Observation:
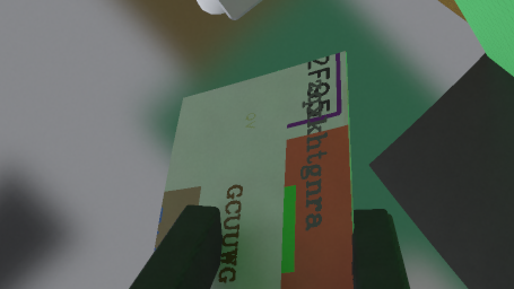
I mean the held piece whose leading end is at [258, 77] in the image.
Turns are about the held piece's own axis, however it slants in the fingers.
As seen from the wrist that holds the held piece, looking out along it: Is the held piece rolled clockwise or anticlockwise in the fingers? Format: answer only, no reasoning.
anticlockwise
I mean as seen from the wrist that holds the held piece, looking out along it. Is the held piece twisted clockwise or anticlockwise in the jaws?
anticlockwise
